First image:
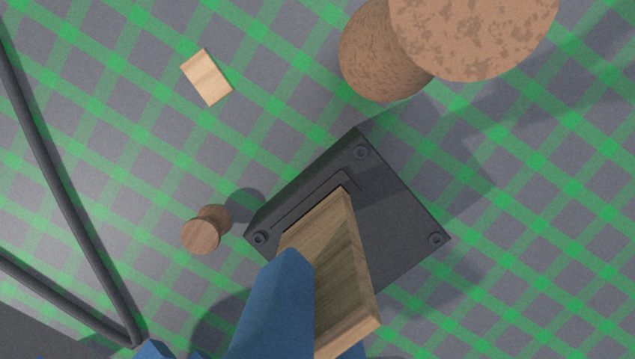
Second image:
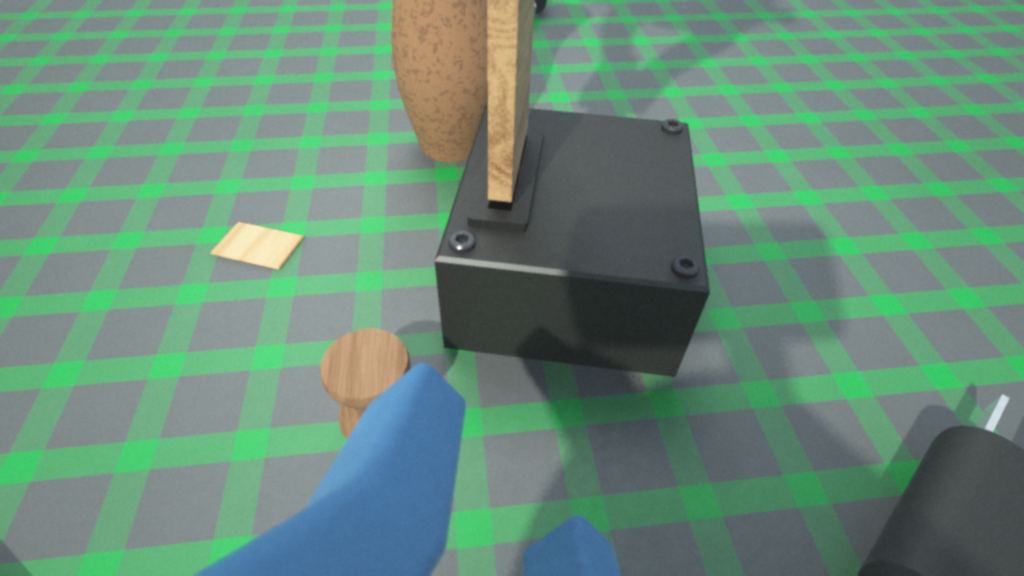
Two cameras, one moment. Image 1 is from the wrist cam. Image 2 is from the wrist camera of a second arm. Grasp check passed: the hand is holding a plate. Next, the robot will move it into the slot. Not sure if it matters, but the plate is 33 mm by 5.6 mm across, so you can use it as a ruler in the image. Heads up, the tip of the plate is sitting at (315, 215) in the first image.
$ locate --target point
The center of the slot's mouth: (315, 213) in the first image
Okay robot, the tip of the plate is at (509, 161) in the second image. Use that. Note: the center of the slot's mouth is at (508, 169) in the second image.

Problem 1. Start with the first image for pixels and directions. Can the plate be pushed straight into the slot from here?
Yes. It's lined up and straight, so slide it straight in.

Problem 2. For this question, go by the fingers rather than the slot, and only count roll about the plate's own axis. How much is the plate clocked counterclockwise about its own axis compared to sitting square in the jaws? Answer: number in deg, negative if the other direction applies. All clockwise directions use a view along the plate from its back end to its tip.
0
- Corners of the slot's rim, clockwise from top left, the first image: (282, 231), (340, 183), (349, 193), (291, 241)
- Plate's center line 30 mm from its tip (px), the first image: (312, 247)
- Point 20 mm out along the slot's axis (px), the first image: (313, 231)
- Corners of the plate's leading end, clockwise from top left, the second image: (507, 125), (527, 127), (511, 202), (488, 199)
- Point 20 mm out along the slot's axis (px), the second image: (510, 99)
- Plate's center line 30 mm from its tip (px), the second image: (512, 47)
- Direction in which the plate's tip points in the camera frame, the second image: [-0.03, 0.68, 0.74]
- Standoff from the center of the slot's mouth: 2.6 mm
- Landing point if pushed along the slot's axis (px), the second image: (509, 169)
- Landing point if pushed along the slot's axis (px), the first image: (315, 213)

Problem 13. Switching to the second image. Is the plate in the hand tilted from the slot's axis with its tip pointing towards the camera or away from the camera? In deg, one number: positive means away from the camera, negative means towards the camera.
0
